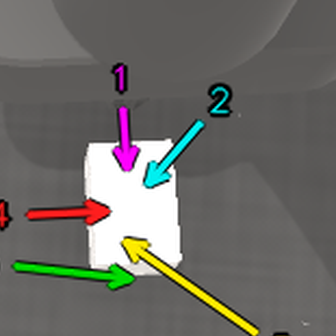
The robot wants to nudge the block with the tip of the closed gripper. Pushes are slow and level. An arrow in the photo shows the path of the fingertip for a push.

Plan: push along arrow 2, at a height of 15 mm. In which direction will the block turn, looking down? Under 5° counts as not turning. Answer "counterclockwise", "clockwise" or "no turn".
counterclockwise
